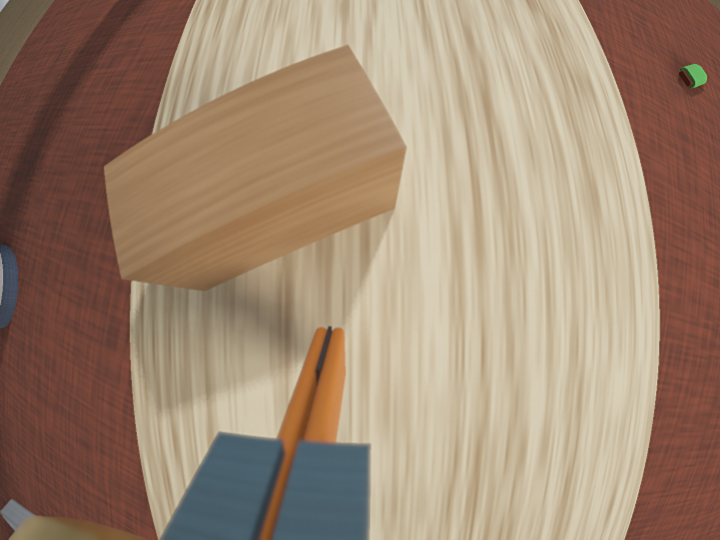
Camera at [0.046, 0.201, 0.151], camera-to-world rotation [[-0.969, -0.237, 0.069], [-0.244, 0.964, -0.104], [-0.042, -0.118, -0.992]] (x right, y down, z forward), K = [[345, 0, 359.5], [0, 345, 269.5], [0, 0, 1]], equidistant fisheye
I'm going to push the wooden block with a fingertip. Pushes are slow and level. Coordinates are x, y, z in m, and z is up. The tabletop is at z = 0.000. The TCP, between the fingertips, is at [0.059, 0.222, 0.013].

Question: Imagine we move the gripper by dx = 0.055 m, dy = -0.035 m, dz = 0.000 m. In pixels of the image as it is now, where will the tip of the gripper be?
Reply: [231, 240]

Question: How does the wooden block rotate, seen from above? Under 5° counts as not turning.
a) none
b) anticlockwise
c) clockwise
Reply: c
